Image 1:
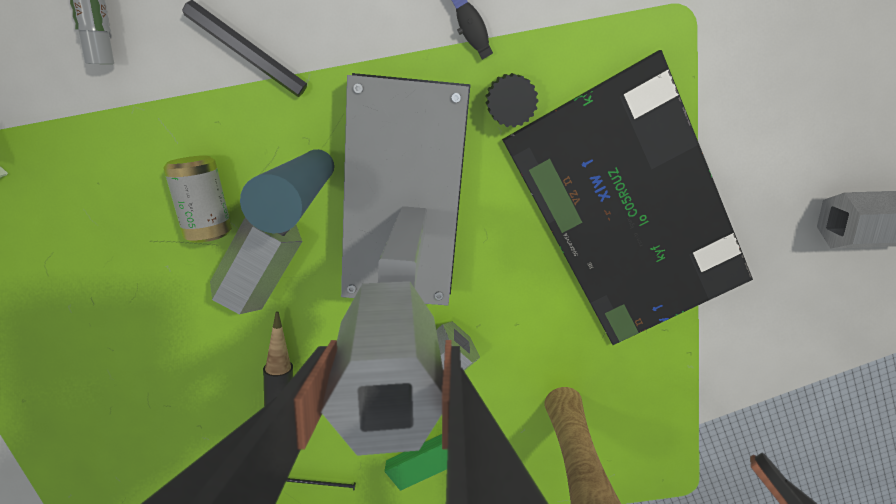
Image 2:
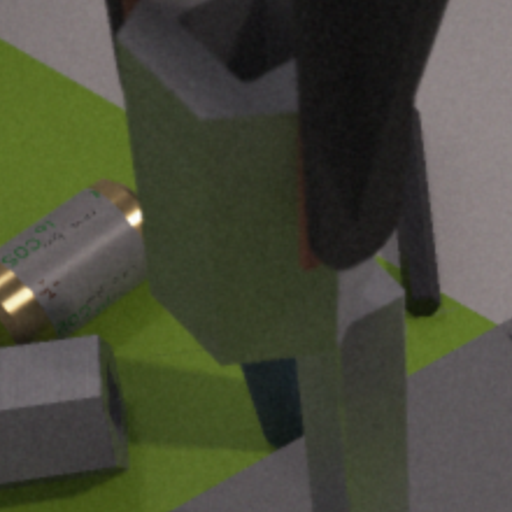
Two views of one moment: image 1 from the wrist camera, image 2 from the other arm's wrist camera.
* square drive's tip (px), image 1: [396, 277]
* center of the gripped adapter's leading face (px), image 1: [387, 319]
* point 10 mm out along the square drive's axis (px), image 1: [393, 288]
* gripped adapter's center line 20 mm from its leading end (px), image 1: [387, 348]
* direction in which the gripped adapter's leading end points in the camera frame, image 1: [-0.12, -0.30, 0.95]
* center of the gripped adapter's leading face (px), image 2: [264, 281]
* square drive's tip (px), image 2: [346, 285]
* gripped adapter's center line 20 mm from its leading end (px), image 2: [261, 188]
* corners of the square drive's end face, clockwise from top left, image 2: [285, 278], [357, 241], [407, 293], [334, 332]
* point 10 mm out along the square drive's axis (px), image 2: [343, 238]
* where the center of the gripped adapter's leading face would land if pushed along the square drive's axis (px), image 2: [269, 317]
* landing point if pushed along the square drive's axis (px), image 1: [390, 309]

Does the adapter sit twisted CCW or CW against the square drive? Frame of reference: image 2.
It sits twisted 5° CCW.

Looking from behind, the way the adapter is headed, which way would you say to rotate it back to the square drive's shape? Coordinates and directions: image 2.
Clockwise.

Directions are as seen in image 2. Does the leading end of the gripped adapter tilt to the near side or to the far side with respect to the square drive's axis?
far side

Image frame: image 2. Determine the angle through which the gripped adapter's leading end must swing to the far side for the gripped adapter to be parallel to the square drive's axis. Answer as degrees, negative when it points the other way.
-6

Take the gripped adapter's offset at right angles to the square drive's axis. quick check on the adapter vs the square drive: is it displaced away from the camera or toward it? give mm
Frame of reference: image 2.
toward the camera, 4.9 mm

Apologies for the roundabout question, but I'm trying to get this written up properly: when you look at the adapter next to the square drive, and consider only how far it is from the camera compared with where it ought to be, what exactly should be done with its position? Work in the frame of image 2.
Move it farther from the camera

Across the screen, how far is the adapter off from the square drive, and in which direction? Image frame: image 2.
11.3 mm to the left

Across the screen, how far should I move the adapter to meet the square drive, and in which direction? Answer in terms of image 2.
11.3 mm to the right

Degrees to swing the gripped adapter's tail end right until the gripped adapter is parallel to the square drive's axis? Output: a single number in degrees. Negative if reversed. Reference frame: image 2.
-3
